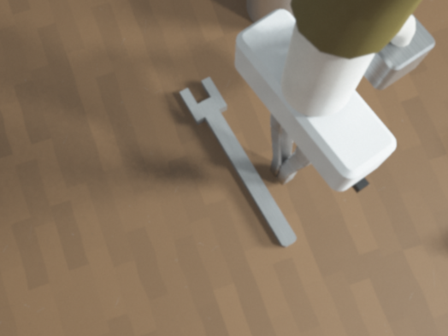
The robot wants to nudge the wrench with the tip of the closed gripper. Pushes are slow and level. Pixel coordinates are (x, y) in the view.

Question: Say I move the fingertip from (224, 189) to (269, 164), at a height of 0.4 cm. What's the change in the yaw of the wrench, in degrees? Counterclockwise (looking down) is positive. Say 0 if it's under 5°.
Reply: 25
